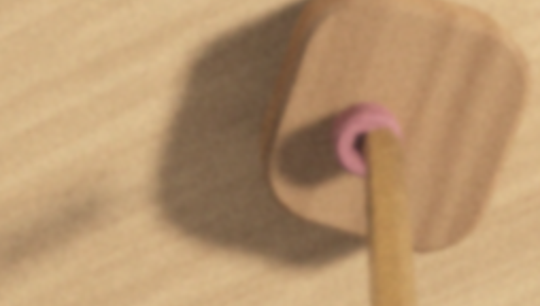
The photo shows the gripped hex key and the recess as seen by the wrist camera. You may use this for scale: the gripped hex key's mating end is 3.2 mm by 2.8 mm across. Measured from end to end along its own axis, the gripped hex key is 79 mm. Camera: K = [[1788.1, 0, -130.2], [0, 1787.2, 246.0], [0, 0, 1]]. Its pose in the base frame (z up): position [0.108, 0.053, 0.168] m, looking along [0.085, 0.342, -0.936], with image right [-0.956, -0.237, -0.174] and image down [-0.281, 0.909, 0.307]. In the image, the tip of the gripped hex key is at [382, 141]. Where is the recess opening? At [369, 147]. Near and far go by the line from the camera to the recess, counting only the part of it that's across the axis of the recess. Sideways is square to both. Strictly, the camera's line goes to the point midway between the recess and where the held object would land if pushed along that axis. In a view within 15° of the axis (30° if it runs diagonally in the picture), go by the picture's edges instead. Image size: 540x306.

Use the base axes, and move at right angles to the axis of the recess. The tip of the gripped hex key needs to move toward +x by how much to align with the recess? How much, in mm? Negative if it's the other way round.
0.0
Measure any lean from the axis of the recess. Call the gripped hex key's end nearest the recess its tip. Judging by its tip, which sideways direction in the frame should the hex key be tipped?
Left
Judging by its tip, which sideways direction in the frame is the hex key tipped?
Right
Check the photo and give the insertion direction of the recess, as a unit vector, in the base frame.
[0.00, 0.00, -1.00]
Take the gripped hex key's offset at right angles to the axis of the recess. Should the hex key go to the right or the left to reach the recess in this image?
The left
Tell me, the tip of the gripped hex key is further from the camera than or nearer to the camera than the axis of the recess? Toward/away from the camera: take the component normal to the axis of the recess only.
Nearer
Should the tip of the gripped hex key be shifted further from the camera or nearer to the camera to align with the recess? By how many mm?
1.7 mm further
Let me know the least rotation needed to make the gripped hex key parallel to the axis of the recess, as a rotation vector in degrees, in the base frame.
[9, -1, 0]
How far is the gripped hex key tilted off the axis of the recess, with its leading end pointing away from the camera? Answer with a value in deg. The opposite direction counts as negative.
-7
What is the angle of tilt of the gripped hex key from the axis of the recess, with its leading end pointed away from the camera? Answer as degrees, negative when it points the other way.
-7
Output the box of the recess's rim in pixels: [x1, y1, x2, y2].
[349, 129, 388, 164]
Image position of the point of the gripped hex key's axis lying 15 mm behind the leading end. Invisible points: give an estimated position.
[387, 217]
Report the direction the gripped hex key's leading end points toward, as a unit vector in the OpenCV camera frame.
[0.22, -0.44, 0.87]
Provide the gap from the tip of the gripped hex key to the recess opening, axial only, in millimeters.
5.8
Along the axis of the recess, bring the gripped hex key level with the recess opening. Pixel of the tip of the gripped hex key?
[376, 125]
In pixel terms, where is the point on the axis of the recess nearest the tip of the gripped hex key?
[375, 164]
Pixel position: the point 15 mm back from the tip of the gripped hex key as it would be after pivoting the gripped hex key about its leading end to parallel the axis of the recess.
[401, 191]
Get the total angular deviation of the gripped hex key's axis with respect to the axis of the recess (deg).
9
